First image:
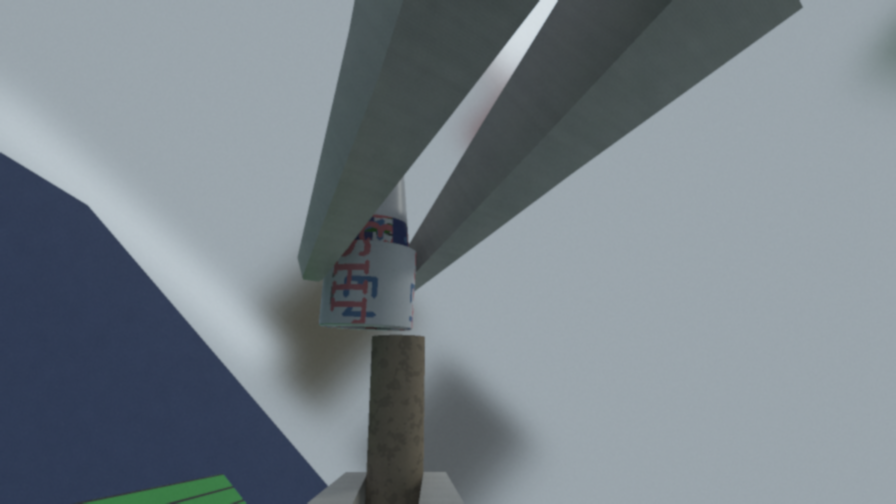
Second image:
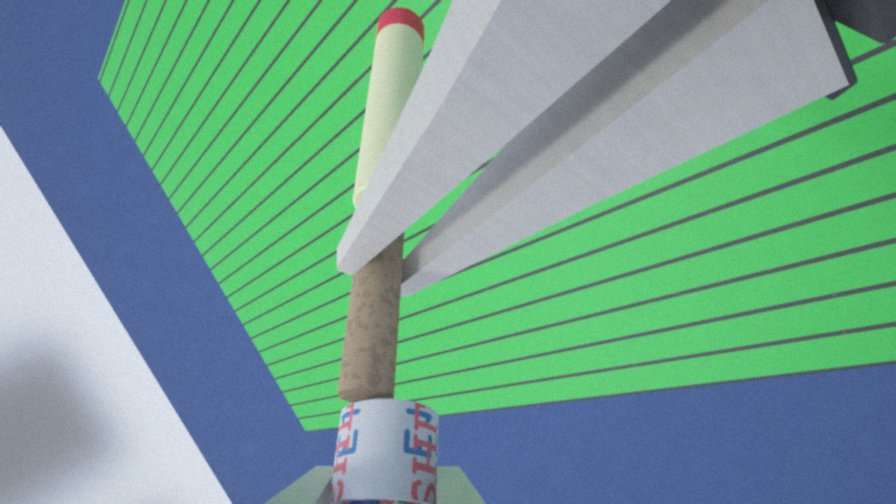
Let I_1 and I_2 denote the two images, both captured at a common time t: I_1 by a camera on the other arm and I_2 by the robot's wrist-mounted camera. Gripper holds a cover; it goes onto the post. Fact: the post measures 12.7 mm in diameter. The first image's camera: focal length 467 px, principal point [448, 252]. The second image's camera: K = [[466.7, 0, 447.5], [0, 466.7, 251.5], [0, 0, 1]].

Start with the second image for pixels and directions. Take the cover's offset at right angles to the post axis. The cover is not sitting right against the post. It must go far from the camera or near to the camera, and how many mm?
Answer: Near to the camera, by 5.7 mm.

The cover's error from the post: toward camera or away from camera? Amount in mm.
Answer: Away from camera, 5.7 mm.

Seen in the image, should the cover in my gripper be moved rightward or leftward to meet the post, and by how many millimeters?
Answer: Leftward, 5.9 mm

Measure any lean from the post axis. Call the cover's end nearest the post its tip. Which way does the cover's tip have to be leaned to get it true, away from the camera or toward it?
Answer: Toward

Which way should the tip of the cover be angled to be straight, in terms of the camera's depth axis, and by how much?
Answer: Toward the camera, 3°
